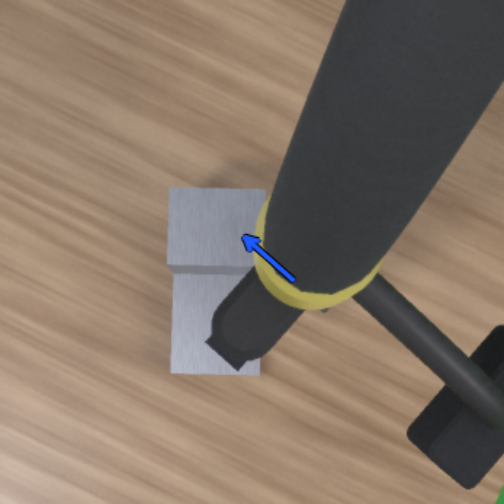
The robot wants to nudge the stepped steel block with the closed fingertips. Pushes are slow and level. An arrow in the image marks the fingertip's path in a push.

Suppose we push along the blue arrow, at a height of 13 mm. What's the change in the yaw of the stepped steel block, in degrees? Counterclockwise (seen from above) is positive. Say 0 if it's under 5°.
25
